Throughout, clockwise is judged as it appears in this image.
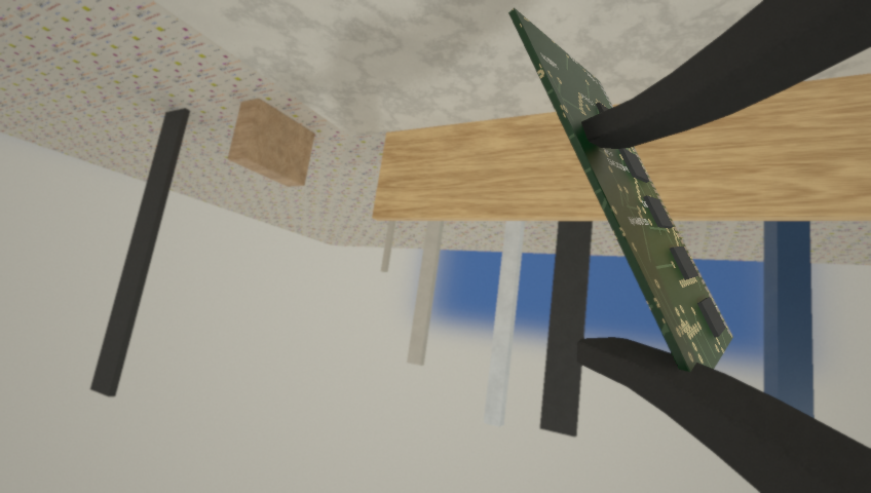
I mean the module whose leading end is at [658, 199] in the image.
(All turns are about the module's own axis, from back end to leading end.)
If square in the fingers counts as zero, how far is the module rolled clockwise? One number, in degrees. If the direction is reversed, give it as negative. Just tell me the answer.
-26
